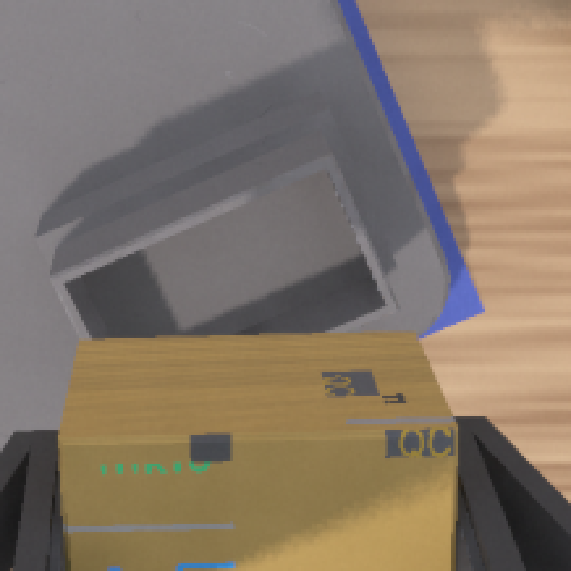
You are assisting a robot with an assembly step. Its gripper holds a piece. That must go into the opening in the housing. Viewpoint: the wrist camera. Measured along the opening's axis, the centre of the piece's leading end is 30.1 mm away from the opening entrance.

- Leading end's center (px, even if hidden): [247, 414]
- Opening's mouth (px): [225, 294]
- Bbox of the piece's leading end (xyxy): [84, 333, 408, 491]
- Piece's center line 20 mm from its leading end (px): [258, 516]
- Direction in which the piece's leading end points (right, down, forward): [0.01, -0.26, 0.97]
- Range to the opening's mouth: 15.9 cm
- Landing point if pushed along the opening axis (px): [231, 307]

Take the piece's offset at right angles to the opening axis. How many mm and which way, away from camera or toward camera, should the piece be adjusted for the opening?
1.6 mm toward the camera.

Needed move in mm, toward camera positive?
1.6 mm

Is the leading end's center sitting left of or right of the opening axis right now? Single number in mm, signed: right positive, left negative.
0.4

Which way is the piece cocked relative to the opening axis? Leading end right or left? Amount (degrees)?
Right, 1.2°

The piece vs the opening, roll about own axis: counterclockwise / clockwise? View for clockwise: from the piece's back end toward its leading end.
Clockwise
